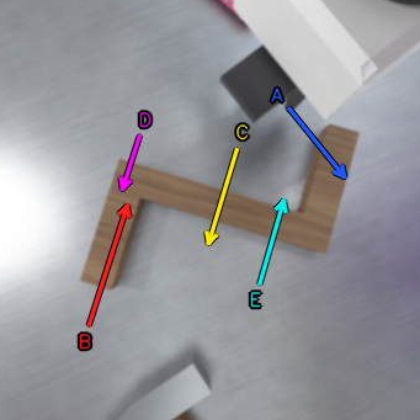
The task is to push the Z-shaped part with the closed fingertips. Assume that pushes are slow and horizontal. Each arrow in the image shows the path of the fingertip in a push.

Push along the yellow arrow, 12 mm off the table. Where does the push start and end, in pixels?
From [237, 149] to [208, 243]

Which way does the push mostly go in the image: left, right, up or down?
down

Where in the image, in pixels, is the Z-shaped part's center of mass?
[221, 206]

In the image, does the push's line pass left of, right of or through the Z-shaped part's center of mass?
Through it

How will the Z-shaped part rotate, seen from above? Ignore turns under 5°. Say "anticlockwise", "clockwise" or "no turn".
no turn
